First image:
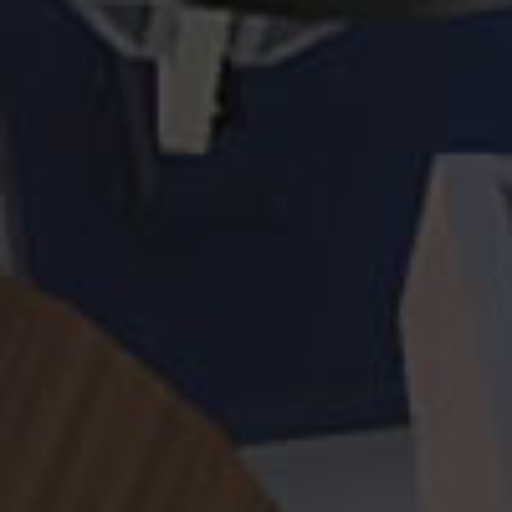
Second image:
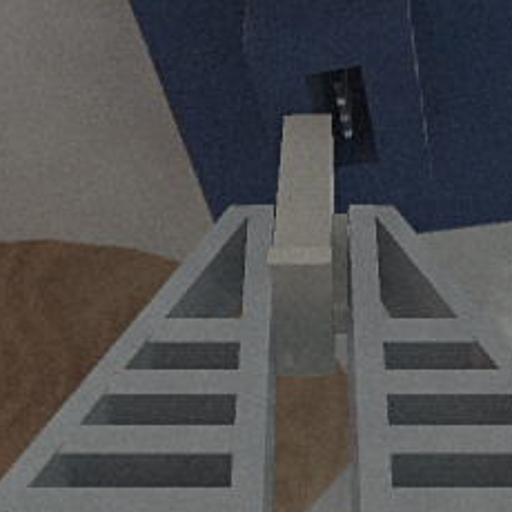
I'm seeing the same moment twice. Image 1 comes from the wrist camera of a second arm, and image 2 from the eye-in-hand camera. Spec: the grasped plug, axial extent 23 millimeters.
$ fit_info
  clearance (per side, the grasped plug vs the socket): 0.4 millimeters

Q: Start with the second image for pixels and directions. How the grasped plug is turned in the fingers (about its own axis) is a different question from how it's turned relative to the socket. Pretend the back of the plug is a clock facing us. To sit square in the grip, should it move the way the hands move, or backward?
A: It should move the way the hands move, 2°.
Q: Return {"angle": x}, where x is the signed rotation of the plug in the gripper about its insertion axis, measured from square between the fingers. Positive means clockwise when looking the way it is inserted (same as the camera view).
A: {"angle": -2}
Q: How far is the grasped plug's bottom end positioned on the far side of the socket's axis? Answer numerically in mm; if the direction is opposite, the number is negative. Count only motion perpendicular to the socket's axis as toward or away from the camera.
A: +4.5
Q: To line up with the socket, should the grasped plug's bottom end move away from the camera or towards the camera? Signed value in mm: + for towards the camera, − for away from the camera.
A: +4.5
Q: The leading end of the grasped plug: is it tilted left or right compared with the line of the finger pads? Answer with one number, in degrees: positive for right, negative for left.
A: +1
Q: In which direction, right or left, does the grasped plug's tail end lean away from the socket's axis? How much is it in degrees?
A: 1 degree left
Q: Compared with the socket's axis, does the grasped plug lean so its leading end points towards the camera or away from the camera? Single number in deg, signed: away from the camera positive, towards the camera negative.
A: +8
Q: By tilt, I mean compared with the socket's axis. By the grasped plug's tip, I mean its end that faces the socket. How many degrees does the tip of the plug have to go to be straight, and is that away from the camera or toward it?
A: 8°, toward the camera
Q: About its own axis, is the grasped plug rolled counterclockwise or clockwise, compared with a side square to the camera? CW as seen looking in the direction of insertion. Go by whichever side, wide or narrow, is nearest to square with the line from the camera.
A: Counterclockwise
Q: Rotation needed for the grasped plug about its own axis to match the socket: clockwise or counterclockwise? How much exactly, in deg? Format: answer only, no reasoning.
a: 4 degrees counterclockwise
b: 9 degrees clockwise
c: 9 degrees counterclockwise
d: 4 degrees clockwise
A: c
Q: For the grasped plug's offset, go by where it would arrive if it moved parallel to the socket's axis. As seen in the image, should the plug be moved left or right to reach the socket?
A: Right
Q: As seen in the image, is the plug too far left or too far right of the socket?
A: Too far left
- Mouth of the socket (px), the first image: [212, 76]
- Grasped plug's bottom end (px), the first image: [181, 109]
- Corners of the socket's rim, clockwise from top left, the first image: [177, 29], [227, 23], [247, 124], [196, 129]
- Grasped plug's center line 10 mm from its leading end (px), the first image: [190, 48]
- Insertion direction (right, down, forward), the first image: [-0.01, 0.37, 0.93]
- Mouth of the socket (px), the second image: [343, 119]
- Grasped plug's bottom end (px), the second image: [310, 161]
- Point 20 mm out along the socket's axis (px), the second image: [346, 273]
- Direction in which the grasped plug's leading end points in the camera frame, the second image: [0.03, -0.67, 0.74]
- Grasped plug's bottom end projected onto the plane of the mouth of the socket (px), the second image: [310, 155]
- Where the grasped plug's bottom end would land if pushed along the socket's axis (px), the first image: [180, 113]
